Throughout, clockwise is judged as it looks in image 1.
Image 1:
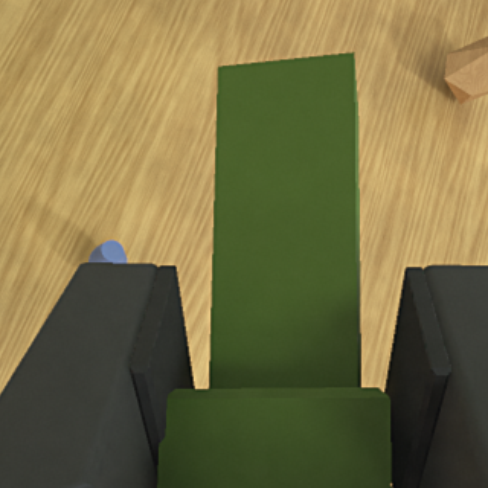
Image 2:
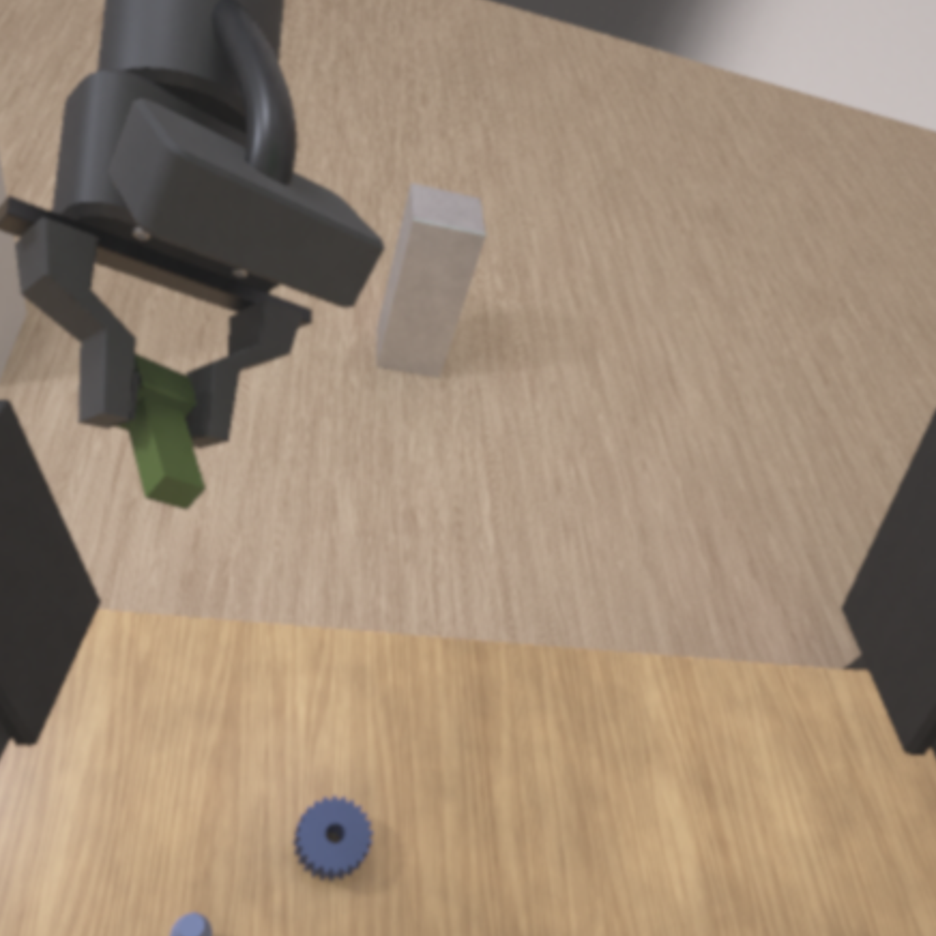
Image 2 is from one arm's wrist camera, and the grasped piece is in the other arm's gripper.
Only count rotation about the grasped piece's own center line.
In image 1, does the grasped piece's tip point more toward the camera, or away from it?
away
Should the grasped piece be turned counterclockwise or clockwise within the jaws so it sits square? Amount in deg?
9° clockwise
